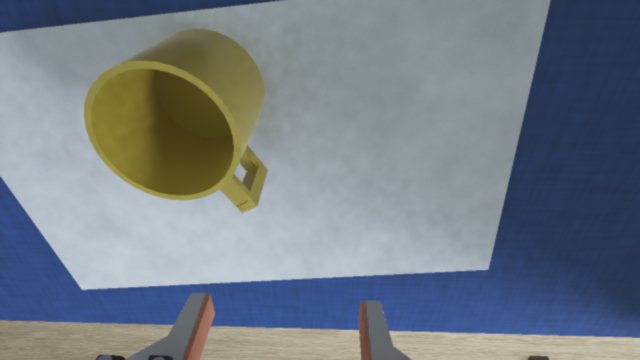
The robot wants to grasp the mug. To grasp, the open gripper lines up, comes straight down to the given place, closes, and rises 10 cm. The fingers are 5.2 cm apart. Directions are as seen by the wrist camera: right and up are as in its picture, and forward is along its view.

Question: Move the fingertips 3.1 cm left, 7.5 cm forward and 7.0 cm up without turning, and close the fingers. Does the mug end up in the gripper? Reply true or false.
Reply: true

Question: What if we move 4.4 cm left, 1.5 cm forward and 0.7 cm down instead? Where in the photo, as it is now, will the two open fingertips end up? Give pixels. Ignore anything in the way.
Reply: (115, 308) and (245, 314)

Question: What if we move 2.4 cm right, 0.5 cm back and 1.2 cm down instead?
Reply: (278, 343) and (432, 350)

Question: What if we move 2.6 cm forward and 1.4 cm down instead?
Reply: (231, 314) and (352, 319)

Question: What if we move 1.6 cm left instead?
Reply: (168, 303) and (315, 310)

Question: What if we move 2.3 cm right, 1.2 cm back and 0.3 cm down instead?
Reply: (274, 326) and (436, 333)

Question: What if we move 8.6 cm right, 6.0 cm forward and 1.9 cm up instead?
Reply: (410, 226) and (509, 230)

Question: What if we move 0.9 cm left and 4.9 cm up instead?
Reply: (186, 165) and (333, 171)

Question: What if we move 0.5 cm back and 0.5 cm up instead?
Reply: (208, 292) and (361, 299)
